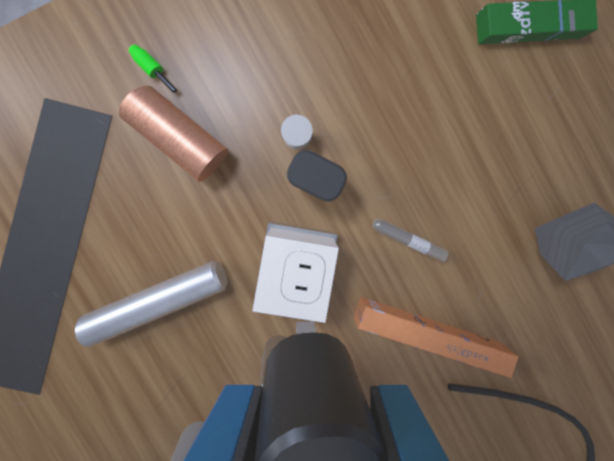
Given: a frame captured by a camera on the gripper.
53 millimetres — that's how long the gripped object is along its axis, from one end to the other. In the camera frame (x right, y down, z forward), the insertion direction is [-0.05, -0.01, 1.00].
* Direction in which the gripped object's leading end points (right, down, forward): [-0.10, -0.02, 0.99]
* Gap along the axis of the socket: 0.0671 m

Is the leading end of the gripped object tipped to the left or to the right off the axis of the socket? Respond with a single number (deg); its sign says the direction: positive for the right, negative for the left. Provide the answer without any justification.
-3

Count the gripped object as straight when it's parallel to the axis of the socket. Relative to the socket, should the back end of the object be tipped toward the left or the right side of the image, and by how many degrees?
Toward the left side, 3 degrees
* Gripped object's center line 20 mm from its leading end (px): [309, 377]
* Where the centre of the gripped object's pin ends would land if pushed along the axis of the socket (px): [303, 279]
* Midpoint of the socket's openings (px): [303, 277]

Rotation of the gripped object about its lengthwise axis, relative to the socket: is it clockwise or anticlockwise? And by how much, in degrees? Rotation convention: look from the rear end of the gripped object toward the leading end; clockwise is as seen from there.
10 deg anticlockwise

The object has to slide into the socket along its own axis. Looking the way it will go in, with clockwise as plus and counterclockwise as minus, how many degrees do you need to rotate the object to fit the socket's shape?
+10°

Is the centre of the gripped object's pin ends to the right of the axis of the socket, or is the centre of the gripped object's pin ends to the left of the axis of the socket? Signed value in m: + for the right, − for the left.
+0.0002
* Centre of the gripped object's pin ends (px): [304, 340]
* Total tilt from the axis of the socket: 3 deg
